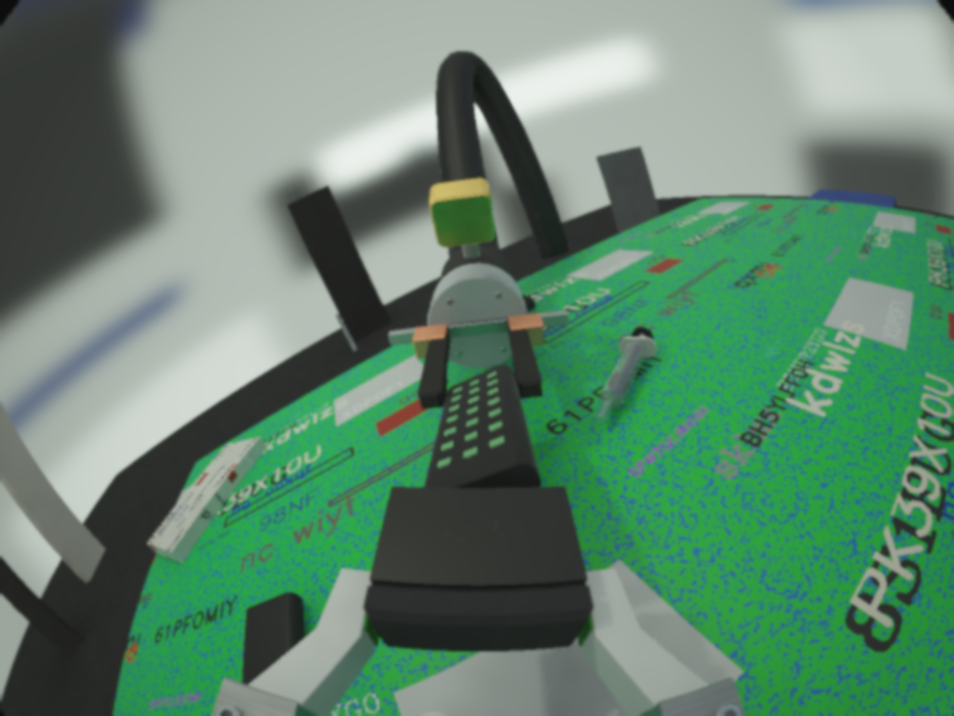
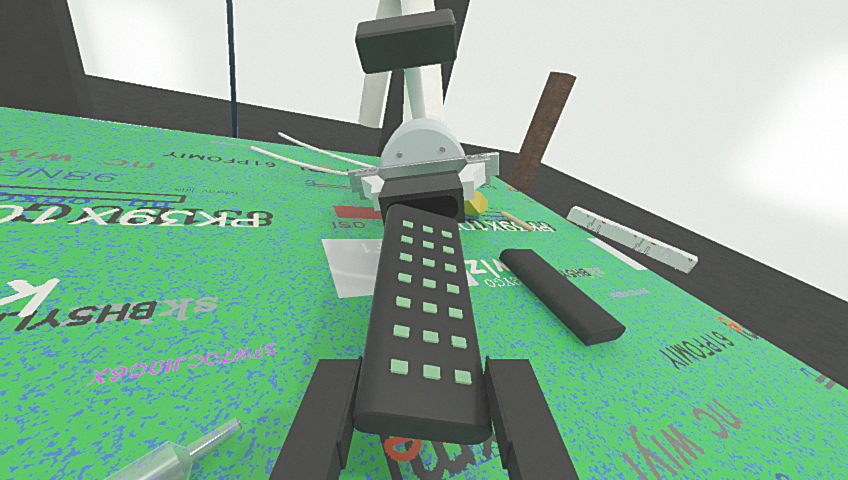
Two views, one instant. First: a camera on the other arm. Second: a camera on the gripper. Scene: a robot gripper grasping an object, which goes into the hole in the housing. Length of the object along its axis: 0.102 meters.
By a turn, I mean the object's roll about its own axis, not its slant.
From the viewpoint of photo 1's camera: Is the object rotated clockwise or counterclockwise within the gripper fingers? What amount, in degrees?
18 degrees counterclockwise
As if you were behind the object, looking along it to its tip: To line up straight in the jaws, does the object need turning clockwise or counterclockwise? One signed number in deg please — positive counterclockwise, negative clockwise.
+18
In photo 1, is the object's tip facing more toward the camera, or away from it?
toward
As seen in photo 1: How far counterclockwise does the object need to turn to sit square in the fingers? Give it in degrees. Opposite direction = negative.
-18
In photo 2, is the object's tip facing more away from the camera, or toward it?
away
